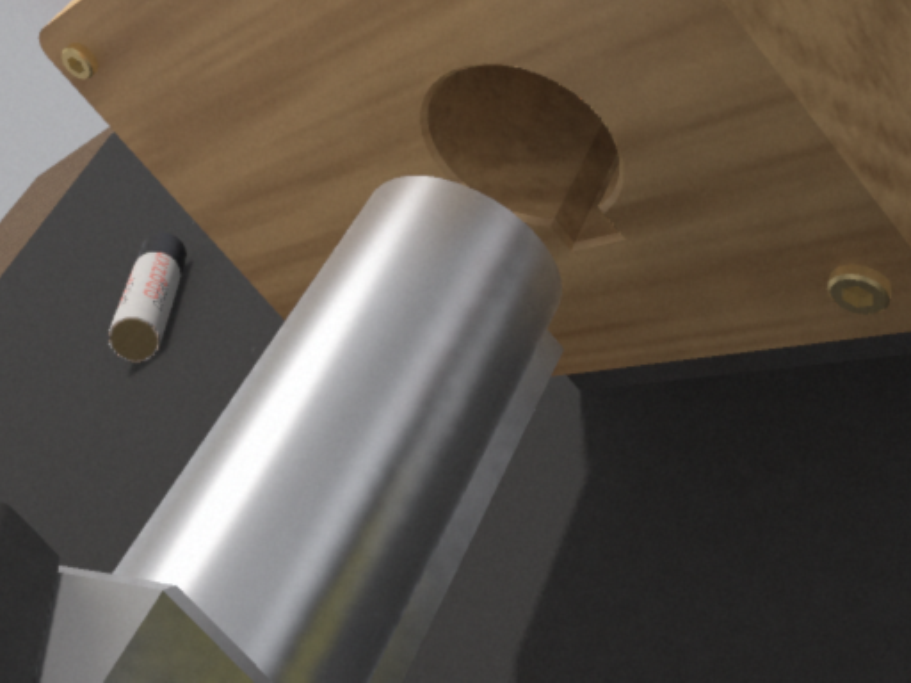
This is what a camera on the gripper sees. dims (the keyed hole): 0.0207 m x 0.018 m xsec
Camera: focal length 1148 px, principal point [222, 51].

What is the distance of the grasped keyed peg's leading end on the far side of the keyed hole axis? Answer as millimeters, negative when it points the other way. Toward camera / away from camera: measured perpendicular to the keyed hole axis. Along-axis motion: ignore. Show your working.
Leading end at [460, 254], keyed hole at [517, 148]
Gap along the axis ≈ 13.6 mm
Pushed straight in, it lands at [518, 149]
Its miss has a component of 0.5 px farther from the camera
Scale that way ≈ 7.53 px/mm
Offset = 0.5 / 7.53 = 0.1 mm
Answer: 0.1
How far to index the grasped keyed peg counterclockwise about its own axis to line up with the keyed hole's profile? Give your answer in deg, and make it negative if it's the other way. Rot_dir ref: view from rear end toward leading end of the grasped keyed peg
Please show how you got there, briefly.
Across its leading end, its midline runs from [383, 166] to [533, 339]
Matched to the keyed hole, that would run from [383, 166] to [533, 339]
So it's rolled about 0°
Answer: 0
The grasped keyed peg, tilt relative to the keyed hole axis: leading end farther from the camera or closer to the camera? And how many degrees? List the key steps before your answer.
Leading end at [460, 254]
30 mm back along its center line: [274, 568]
If it were straight, that would be at [284, 567]
The difference has a component of 6.8 px farther from the camera
At about 5.48 px/mm, that's 6.8 / 5.48 = 1.2 mm
Its rear end leans asin(1.2 / 30) = 2° that way, so its leading end points closer to the camera
Answer: Closer, 2 degrees
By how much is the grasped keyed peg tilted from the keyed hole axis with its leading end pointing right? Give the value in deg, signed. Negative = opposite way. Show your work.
Leading end at [460, 254]
30 mm back along its center line: [274, 568]
If it were straight, that would be at [284, 567]
The difference has a component of 8.7 px left
At about 15.44 px/mm, that's 8.7 / 15.44 = 0.6 mm
Its rear end leans asin(0.6 / 30) = 1° that way, so its leading end points right
Answer: 1
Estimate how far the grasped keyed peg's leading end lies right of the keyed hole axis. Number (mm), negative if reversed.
0.2
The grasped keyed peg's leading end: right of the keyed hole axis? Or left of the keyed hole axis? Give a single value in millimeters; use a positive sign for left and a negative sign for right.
-0.2
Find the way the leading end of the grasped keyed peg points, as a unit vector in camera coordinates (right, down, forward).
[0.54, -0.61, 0.58]
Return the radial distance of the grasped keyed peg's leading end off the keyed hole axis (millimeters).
0.2 mm
